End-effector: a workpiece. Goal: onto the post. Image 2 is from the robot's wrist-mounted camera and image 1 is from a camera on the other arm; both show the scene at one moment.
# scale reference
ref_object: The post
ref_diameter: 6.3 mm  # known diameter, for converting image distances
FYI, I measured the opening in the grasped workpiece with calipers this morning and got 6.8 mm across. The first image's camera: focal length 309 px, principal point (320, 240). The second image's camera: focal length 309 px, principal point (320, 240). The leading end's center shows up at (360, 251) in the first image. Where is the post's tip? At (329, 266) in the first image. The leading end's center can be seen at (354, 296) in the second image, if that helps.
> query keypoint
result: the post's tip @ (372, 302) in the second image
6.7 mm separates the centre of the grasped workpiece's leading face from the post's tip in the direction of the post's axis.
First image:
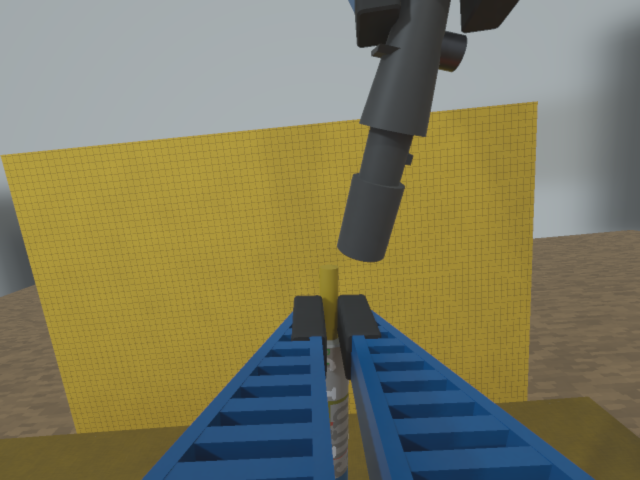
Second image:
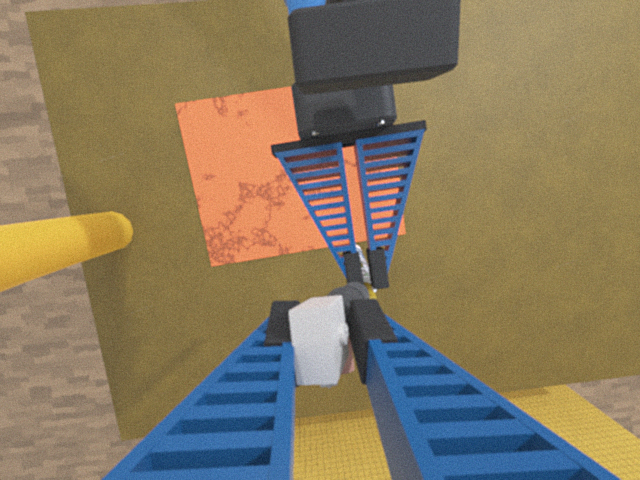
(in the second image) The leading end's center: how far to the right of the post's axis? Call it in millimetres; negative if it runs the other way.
-7.7
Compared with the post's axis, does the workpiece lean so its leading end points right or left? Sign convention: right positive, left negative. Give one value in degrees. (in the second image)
7.6
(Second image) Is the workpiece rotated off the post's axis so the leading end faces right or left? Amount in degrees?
7.6 degrees right
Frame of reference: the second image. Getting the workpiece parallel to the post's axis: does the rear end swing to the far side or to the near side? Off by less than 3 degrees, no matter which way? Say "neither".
Far side
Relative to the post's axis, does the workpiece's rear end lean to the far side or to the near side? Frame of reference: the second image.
Near side
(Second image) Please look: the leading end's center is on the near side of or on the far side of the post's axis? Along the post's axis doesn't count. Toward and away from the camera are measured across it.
Near side
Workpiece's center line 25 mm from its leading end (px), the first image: (381, 169)
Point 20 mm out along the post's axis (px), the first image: (328, 206)
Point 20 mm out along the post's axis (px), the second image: (378, 318)
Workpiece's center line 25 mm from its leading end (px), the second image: (348, 304)
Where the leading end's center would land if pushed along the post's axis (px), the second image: (353, 291)
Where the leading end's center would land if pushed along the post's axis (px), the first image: (360, 272)
